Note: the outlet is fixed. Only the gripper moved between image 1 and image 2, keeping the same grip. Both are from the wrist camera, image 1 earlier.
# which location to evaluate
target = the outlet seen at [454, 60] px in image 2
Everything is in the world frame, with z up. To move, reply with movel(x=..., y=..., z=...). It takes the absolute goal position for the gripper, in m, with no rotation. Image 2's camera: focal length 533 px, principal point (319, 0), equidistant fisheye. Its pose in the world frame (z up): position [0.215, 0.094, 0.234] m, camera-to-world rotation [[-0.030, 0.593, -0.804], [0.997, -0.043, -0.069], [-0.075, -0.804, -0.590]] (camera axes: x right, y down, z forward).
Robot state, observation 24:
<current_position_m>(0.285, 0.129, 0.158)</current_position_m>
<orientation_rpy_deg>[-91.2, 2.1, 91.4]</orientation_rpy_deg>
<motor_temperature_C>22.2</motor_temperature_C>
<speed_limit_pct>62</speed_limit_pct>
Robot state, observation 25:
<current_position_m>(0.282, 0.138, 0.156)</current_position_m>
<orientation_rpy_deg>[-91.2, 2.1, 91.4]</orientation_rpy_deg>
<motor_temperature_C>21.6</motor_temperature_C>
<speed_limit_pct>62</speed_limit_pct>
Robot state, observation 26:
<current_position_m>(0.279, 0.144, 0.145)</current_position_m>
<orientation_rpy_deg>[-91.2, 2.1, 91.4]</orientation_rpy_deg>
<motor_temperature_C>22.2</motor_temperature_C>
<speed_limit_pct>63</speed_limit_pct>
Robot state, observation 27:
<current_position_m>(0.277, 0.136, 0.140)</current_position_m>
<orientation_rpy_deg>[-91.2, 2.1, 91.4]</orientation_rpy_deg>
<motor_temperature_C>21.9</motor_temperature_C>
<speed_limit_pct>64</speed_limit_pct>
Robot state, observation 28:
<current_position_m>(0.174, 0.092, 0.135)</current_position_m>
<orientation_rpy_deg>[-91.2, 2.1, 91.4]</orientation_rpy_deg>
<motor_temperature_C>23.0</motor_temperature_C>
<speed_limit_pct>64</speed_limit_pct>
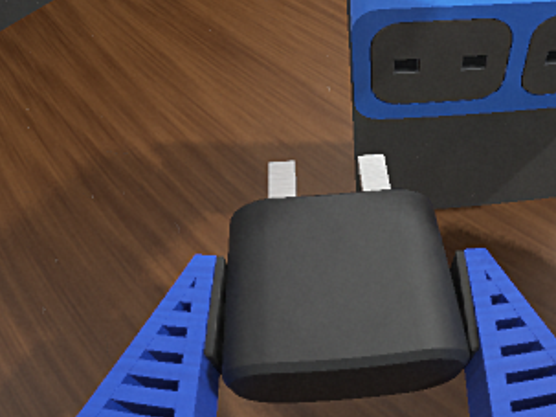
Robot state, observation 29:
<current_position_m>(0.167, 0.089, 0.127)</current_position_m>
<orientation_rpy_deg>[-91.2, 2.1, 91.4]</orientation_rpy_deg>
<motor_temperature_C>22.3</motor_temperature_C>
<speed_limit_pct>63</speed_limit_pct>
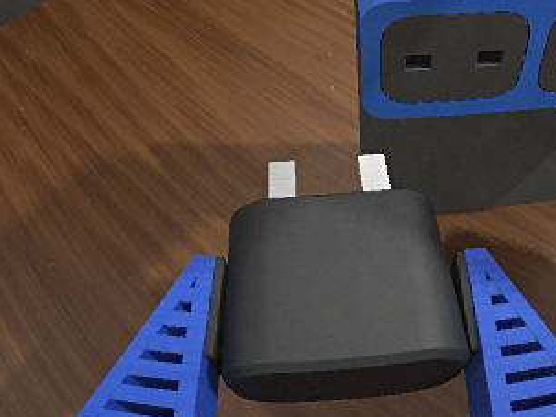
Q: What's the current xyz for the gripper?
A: (0.167, 0.089, 0.127)

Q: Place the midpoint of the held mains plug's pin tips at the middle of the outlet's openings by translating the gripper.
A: movel(x=0.131, y=0.127, z=0.126)
